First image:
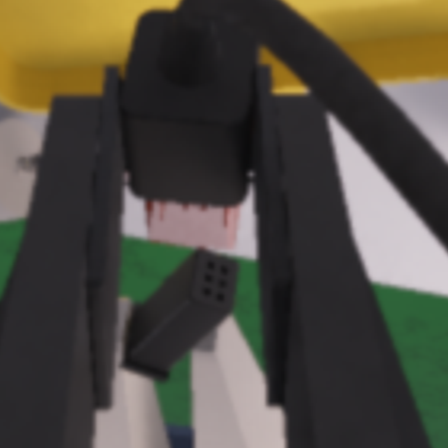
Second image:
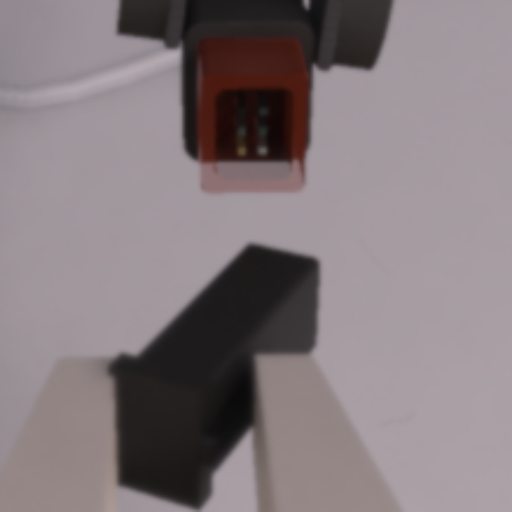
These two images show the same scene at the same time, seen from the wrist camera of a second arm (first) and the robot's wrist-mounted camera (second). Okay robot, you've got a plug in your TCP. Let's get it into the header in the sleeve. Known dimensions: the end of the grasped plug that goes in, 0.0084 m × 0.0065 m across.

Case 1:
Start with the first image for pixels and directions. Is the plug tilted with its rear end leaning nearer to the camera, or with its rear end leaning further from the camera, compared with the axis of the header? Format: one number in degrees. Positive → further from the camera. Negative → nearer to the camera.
+5
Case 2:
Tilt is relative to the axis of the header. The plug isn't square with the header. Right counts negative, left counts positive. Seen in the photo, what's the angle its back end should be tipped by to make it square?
-27°
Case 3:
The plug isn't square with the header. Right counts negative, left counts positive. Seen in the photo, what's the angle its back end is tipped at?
27°
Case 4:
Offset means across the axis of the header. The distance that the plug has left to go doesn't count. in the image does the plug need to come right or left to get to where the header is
left
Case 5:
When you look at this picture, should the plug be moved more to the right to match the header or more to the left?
left
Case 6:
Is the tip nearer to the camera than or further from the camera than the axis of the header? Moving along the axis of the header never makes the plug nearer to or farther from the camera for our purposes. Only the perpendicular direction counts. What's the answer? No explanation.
further
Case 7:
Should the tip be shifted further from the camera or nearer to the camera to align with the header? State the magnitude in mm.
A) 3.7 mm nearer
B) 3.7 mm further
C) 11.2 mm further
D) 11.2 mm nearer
A
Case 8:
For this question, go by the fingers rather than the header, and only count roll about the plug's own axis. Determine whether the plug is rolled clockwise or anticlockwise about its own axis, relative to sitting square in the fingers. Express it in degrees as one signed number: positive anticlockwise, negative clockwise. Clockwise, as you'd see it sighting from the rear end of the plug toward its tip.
0
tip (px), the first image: [215, 279]
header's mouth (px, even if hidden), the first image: [197, 202]
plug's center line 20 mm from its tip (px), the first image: [153, 338]
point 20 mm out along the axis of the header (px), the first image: [202, 294]
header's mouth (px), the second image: [253, 135]
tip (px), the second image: [282, 294]
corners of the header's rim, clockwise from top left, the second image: [214, 88], [294, 88], [291, 179], [214, 180]
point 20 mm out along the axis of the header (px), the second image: [267, 235]
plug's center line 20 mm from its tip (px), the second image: [168, 423]
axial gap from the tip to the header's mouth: 22.7 mm
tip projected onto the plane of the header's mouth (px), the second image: [264, 174]
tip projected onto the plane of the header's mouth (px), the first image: [212, 175]
